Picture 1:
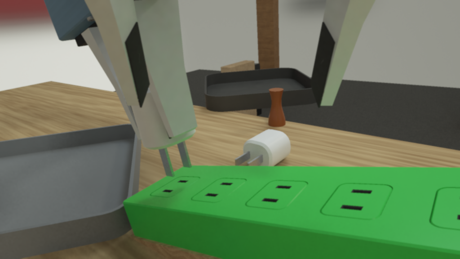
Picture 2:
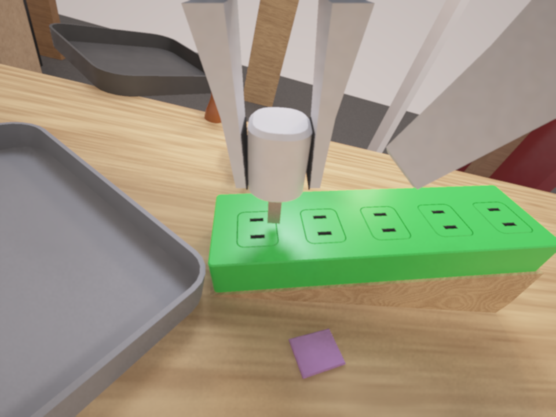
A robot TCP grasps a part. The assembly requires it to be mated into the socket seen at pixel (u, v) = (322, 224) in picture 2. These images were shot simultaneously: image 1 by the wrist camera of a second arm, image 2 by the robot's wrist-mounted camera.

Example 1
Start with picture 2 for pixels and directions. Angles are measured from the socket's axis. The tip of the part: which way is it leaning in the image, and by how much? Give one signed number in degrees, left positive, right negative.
2°

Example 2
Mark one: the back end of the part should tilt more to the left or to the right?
left

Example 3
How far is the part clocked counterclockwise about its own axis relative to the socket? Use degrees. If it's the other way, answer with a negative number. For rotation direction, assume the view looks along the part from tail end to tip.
-5

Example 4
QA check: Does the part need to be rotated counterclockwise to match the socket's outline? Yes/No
Yes

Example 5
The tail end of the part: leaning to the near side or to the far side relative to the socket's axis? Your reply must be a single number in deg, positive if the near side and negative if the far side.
-1

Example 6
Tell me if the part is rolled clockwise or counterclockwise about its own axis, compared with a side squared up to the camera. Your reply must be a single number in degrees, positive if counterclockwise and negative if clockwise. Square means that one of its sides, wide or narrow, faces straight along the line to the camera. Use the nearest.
2

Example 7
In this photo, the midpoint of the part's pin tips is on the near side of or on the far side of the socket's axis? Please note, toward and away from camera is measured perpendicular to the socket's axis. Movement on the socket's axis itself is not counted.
near side

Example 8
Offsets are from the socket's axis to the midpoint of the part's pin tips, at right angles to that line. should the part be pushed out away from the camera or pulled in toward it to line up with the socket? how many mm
pushed out away from the camera, 6.6 mm
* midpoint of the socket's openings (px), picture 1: (219, 189)
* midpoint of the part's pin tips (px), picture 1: (179, 171)
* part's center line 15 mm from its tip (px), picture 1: (172, 147)
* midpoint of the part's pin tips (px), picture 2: (273, 214)
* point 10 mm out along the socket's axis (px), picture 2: (324, 211)
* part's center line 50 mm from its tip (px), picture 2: (280, 120)
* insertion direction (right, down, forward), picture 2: [-0.03, 0.75, 0.66]
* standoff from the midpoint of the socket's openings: 9.9 mm
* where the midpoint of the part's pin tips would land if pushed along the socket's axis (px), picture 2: (273, 228)
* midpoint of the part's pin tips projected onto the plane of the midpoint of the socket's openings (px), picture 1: (184, 187)
